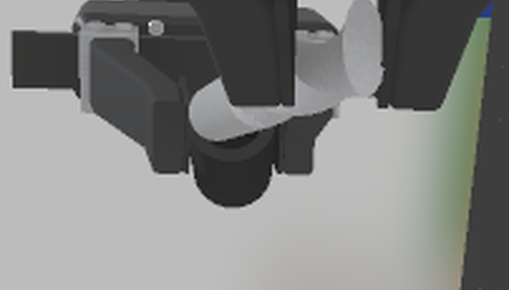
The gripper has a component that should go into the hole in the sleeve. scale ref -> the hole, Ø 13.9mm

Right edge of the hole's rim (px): (262, 117)
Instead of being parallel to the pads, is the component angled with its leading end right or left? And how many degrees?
16 degrees left
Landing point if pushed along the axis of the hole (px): (216, 123)
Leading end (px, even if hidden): (215, 113)
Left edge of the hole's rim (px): (199, 120)
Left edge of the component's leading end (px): (193, 114)
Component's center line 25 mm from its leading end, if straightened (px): (212, 65)
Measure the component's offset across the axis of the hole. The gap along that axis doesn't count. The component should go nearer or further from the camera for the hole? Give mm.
Further, 1 mm.
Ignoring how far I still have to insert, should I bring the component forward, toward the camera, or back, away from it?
I should bring it back.
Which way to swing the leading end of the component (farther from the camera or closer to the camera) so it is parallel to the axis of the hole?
Closer
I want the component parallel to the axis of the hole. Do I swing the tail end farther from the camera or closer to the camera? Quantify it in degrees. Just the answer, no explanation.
18 degrees farther
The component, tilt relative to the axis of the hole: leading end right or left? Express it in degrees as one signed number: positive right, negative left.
-10
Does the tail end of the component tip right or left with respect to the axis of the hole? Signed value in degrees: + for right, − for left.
+10
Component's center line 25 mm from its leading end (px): (237, 103)
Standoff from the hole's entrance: 6 mm
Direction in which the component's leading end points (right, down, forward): [-0.29, -0.01, 0.96]
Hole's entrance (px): (230, 119)
